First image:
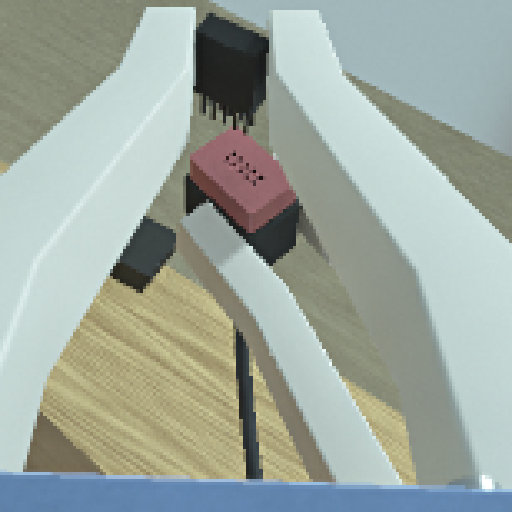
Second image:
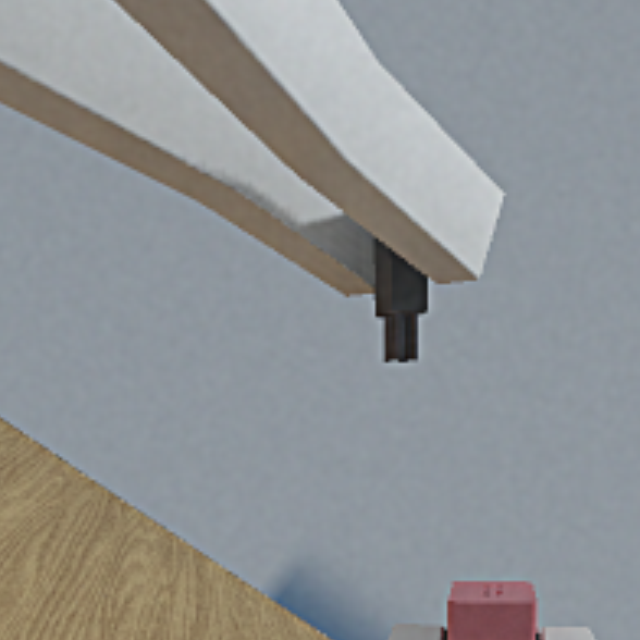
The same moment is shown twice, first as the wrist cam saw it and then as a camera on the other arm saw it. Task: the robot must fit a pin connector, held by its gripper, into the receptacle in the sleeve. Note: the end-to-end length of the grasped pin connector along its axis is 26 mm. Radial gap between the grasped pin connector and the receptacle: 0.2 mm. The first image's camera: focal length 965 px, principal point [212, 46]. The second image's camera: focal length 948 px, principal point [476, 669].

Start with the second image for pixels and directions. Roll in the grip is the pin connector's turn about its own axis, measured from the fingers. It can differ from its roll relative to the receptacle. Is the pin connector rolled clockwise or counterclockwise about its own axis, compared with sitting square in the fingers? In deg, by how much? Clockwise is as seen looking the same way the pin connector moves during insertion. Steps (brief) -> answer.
Across its tip, its midline runs from [390, 361] to [410, 361]
Square in the fingers, that would run from [393, 360] to [408, 361]
So it's rolled about 29° clockwise
Answer: 29 degrees clockwise

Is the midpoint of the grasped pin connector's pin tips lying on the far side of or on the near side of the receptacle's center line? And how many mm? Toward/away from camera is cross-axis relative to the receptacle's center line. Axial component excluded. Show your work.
The second image: tip at [400, 361], receptacle at [492, 591]
The first image: tip at [227, 119], receptacle at [243, 167]
Let g be the gap along the axis, d the offset away from the second image's camera, and s the offset to the right in the second image
s ≈ -17.2 mm
In the second image it looks 39.3 mm out along the axis: 0.99 g + 0.17 d + 0.01 s = 39.3
In the first image it looks -3.8 mm across the axis (right is positive): -0.73 d + 0.68 s = -3.8
Solving: g = 41.7 mm, d = -10.8 mm
Answer: 10.8 mm to the near side

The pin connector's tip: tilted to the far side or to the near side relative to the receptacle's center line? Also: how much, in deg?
2 degrees to the far side

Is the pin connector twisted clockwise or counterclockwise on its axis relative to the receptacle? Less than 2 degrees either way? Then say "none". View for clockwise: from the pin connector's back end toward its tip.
counterclockwise
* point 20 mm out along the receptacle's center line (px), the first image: [245, 116]
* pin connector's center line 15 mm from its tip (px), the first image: [230, 71]
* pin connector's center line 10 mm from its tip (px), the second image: [400, 299]
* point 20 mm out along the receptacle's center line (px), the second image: [494, 487]
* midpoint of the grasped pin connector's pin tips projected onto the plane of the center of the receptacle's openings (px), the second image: [401, 600]
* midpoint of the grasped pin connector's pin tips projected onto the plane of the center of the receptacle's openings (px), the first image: [224, 233]
